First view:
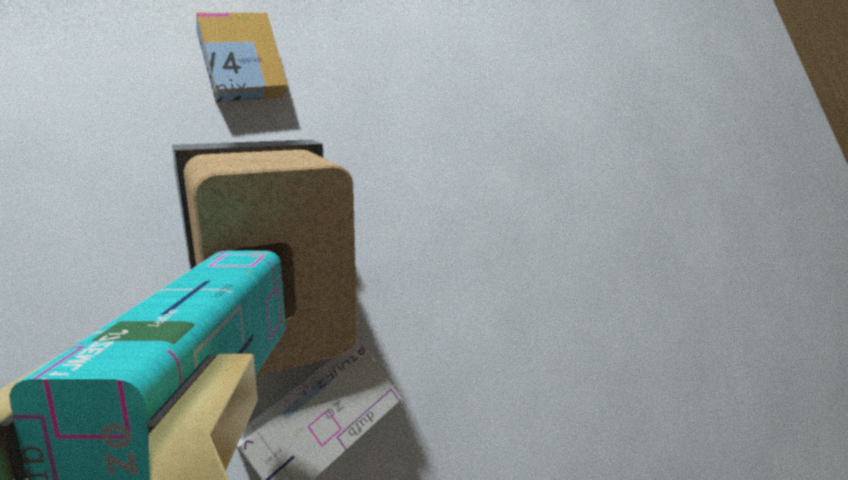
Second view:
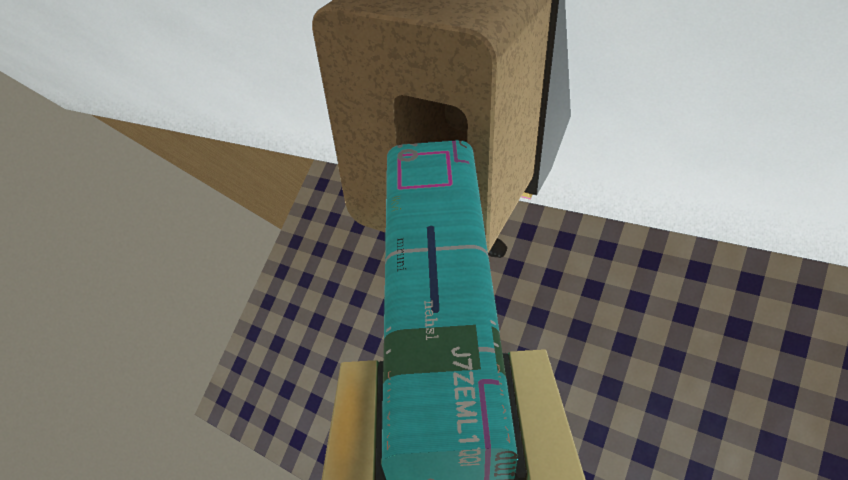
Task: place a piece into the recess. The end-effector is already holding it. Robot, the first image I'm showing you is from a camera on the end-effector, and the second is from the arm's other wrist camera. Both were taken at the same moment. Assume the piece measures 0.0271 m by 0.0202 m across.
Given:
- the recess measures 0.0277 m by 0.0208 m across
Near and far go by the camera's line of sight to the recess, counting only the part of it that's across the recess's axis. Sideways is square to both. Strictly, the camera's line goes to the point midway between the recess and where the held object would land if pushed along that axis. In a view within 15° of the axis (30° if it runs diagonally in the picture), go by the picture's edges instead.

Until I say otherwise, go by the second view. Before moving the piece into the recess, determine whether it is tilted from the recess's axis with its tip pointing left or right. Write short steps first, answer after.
Tip at [432, 186]
50 mm back along its center line: [443, 367]
If it were straight, that would be at [316, 337]
The difference has a component of 115.9 px right
At about 5.28 px/mm, that's 115.9 / 5.28 = 22.0 mm
Its tail end leans asin(22.0 / 50) = 26° that way, so its tip points left
Final answer: left
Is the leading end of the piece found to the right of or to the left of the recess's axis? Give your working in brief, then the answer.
Tip at [432, 186], recess at [430, 147]
Gap along the axis ≈ 11.4 mm
Pushed straight in, it lands at [451, 161]
Its miss has a component of 24.7 px right
Scale that way ≈ 3.87 px/mm
Offset = 24.7 / 3.87 = 6.4 mm
Final answer: right
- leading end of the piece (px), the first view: [249, 295]
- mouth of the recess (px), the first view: [262, 285]
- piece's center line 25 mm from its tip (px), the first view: [213, 331]
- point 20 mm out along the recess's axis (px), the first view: [276, 310]
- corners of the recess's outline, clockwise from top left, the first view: [223, 250], [292, 240], [297, 317], [233, 331]
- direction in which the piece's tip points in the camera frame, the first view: [0.00, -0.24, 0.97]
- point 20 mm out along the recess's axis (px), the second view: [393, 192]
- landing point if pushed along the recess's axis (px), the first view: [242, 281]
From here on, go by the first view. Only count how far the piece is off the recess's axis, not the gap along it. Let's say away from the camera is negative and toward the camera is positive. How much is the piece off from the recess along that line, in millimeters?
+4.4 mm
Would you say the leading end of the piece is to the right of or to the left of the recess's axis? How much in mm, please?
4.8 mm left
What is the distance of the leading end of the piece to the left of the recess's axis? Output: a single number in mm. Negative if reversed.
+4.8
